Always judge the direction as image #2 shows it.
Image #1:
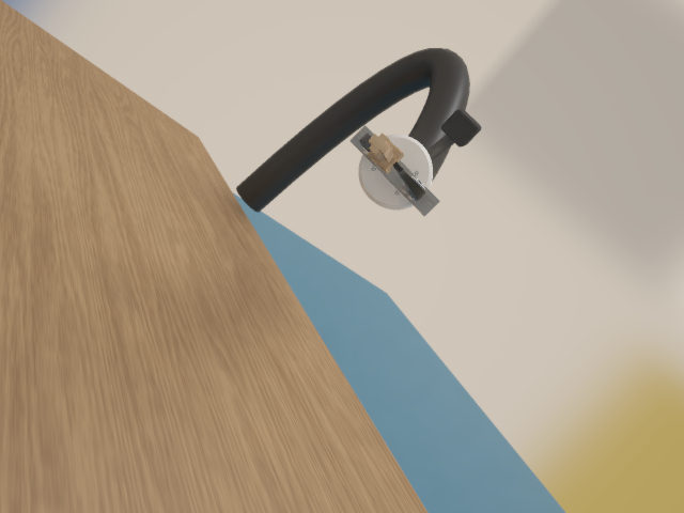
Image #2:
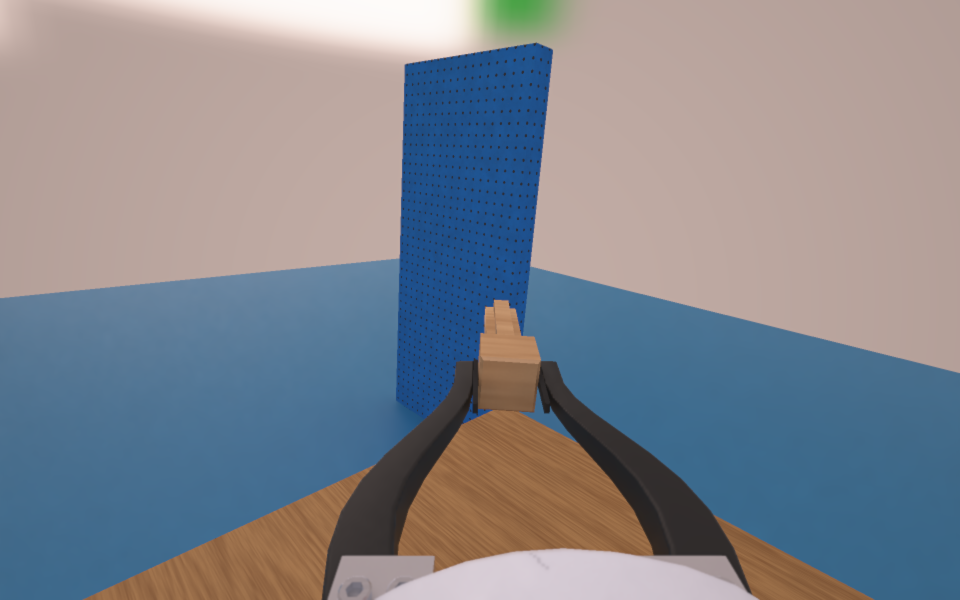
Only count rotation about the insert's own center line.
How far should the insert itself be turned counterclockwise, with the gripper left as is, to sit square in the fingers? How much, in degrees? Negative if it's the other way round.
4
